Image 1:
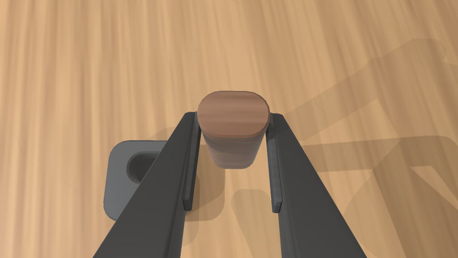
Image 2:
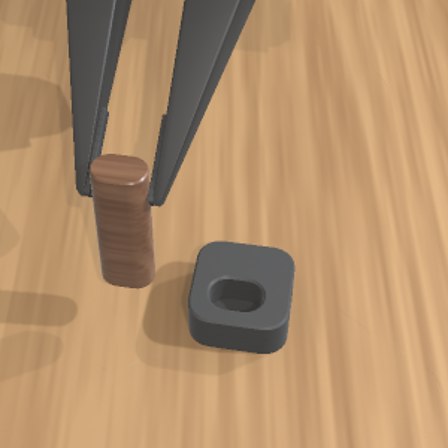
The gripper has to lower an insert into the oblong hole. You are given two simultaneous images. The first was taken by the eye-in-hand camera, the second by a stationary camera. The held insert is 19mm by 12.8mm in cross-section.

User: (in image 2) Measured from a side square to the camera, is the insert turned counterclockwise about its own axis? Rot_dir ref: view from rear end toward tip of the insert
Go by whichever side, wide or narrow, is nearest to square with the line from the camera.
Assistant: no
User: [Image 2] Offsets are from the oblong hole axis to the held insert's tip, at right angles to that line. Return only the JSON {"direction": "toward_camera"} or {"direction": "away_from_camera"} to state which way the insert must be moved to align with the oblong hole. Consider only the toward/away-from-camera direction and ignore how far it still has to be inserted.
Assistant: {"direction": "toward_camera"}
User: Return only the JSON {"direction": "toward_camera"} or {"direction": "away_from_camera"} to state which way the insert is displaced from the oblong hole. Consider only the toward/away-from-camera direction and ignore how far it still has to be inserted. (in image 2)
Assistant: {"direction": "away_from_camera"}
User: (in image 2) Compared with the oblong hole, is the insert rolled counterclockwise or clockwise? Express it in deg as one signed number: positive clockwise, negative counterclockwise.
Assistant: 1
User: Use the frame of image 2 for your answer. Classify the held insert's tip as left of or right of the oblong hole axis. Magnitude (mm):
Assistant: left, 38 mm
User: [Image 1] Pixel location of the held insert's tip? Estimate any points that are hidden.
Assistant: (233, 154)
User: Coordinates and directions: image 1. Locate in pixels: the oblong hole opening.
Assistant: (149, 167)
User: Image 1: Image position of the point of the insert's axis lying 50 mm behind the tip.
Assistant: (233, 116)
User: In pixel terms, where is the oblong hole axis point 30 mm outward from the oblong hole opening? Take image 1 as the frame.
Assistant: (127, 153)
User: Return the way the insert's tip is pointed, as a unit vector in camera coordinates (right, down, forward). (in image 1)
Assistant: [0.01, 0.28, 0.96]
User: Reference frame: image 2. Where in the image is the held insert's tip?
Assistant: (128, 273)
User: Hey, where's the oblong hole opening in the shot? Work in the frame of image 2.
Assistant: (236, 293)
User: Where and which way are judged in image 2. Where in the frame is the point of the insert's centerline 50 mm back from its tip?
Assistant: (119, 175)
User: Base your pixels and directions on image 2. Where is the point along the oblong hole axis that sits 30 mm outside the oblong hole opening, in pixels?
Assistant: (237, 240)
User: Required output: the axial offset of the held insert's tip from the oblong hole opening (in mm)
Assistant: 9 mm
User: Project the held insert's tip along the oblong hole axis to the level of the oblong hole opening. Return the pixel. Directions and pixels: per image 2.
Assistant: (130, 289)
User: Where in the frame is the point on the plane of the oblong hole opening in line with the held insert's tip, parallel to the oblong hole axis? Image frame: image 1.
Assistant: (233, 158)
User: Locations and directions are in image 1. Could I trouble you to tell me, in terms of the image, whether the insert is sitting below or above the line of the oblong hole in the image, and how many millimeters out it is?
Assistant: Above, 4 mm
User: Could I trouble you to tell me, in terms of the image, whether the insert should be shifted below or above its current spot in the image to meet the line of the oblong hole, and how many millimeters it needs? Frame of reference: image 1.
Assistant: Below, 4 mm
